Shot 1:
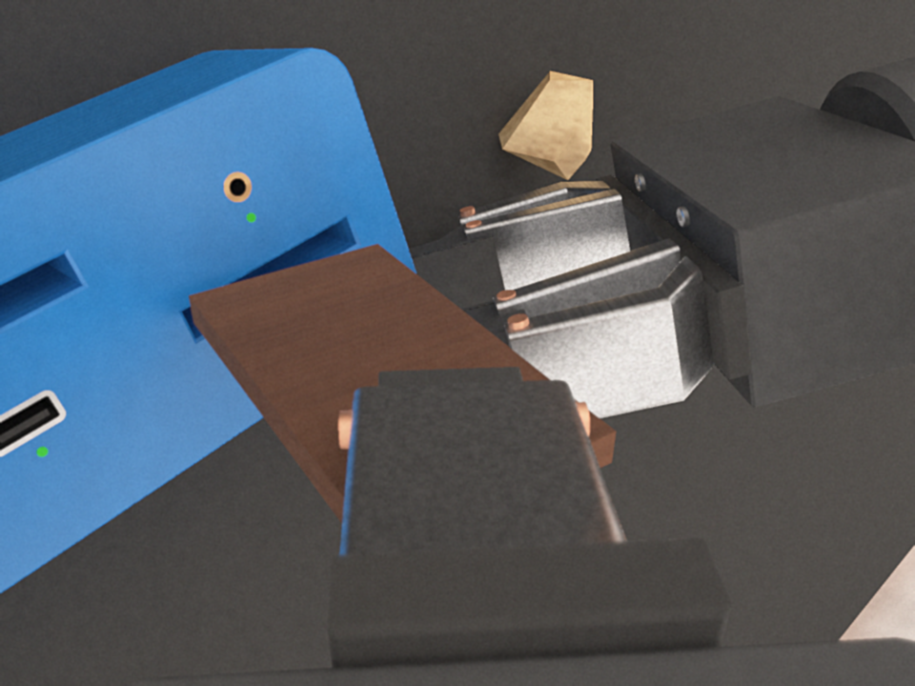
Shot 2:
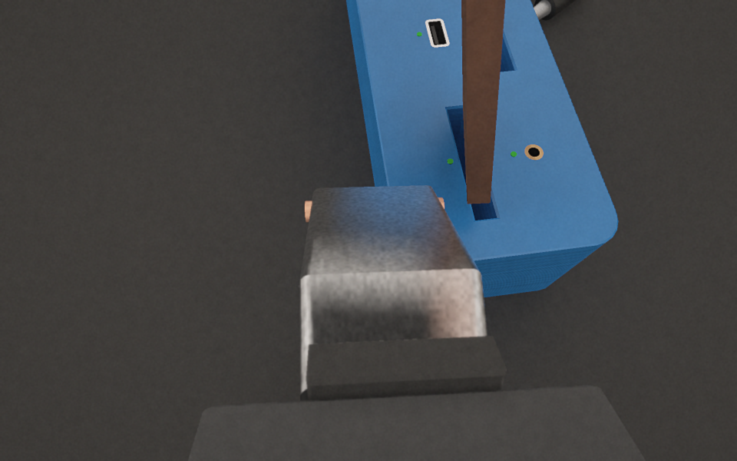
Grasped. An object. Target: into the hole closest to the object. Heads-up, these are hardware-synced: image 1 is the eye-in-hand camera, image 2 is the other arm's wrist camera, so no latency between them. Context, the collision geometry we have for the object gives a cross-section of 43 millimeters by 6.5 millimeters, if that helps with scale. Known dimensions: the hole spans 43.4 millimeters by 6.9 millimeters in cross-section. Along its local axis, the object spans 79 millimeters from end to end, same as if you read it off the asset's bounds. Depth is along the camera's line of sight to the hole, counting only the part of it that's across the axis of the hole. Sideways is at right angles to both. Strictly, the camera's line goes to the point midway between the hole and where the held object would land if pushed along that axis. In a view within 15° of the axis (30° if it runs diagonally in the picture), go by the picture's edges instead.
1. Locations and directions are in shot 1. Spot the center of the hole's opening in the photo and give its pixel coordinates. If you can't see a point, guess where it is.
(276, 276)
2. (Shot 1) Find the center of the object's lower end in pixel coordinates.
(289, 281)
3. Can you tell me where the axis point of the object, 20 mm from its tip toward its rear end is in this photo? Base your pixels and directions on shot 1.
(330, 322)
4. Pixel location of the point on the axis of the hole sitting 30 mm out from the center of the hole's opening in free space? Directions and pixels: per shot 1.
(350, 304)
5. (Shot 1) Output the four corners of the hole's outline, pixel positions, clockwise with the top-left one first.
(182, 312), (348, 217), (358, 244), (197, 339)
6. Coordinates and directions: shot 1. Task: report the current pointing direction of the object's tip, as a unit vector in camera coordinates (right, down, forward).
[-0.55, -0.46, 0.70]
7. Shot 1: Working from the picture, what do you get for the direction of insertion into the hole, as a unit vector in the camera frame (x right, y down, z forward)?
[-0.64, -0.24, 0.73]
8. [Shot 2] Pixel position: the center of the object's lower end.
(475, 148)
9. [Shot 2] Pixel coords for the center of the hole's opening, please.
(470, 159)
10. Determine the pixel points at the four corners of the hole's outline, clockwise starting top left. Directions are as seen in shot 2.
(447, 108), (466, 106), (497, 217), (475, 219)
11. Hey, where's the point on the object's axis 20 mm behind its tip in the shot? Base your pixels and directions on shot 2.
(476, 97)
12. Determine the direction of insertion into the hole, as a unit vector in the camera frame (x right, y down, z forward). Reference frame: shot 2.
[0.00, 0.39, 0.92]
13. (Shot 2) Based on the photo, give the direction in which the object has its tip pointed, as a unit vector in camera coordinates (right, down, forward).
[0.19, 0.51, 0.84]
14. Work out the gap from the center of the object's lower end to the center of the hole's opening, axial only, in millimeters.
6.1
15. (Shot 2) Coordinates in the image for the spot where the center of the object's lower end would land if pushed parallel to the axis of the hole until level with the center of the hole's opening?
(471, 159)
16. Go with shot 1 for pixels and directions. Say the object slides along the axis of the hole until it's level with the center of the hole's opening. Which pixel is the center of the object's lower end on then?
(275, 275)
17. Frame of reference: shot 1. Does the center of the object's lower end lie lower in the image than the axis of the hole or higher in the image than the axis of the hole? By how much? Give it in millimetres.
0.0 mm
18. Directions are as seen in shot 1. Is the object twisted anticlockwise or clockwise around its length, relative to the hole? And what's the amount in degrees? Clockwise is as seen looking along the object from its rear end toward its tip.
11° clockwise
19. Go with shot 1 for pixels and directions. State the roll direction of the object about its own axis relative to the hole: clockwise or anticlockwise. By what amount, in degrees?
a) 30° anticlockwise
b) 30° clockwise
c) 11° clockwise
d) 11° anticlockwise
c
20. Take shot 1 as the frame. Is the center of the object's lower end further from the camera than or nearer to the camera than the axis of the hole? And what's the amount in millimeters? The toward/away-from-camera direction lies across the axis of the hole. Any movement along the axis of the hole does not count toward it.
0.1 mm nearer
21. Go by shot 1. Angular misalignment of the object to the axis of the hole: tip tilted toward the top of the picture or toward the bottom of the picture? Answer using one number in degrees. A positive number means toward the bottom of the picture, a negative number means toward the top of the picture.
-14
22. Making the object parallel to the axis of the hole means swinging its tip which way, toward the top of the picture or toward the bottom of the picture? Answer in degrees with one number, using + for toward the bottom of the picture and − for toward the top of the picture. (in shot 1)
14
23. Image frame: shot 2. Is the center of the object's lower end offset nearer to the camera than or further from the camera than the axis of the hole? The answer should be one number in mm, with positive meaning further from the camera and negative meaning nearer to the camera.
0.1
